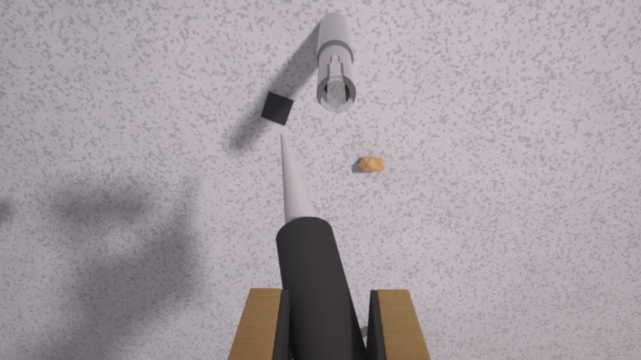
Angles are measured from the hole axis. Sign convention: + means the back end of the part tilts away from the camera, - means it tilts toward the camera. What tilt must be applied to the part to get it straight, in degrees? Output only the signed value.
-9

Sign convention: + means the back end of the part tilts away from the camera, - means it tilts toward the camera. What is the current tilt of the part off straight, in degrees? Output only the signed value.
+9

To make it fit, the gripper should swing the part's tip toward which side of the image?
Right

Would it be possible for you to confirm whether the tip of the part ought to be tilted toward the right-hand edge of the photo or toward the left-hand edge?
It ought to be tilted toward the right-hand edge.

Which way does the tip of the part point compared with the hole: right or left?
Left

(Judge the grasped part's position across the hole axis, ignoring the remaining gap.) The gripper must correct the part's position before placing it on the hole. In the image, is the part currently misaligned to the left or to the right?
To the left

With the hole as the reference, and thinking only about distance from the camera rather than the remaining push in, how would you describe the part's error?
Further from the camera than the target

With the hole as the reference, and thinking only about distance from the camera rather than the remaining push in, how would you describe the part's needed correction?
Closer to the camera
